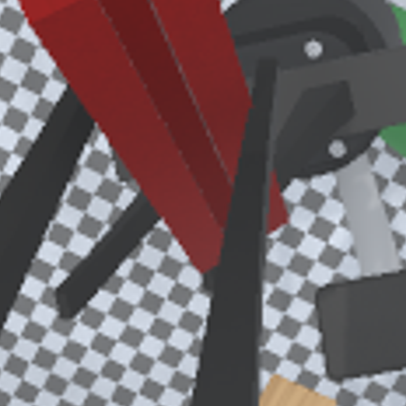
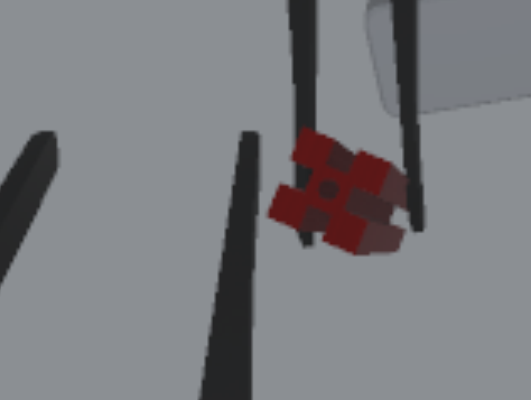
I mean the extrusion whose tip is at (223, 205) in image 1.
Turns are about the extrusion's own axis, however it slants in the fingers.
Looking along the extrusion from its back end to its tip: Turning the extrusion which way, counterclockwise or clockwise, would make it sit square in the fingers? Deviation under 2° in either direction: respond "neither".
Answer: Clockwise
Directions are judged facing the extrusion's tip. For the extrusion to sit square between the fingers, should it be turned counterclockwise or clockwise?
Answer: Counterclockwise
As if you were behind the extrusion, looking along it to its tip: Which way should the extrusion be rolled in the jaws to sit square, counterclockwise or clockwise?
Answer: Clockwise
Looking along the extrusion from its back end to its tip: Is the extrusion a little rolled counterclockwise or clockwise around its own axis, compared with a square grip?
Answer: Counterclockwise
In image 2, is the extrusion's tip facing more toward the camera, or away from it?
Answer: Toward
